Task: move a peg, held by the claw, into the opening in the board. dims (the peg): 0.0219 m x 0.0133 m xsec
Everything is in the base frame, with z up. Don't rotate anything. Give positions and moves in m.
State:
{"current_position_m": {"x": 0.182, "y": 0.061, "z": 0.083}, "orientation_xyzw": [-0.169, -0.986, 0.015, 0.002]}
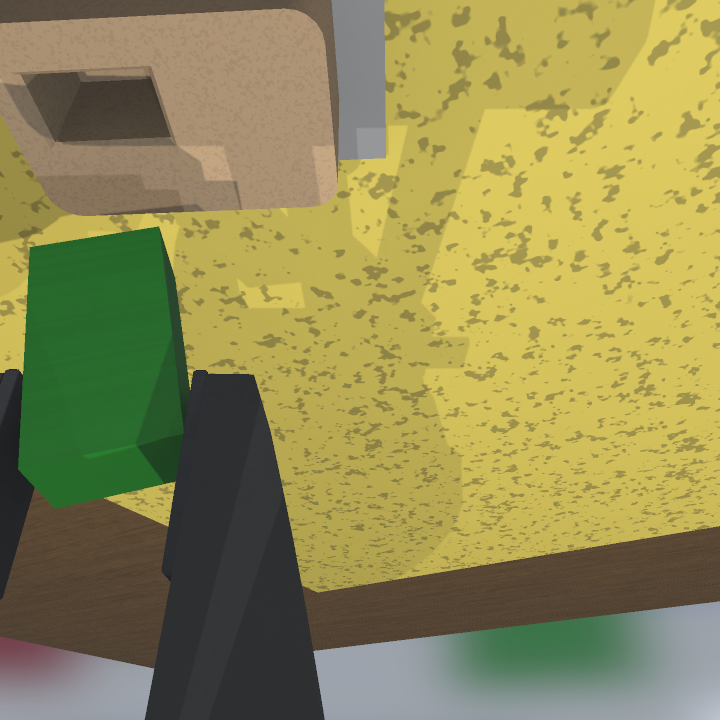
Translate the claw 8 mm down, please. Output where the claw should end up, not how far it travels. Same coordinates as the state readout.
{"x": 0.182, "y": 0.061, "z": 0.075}
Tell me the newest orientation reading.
[-0.169, -0.986, 0.015, 0.002]
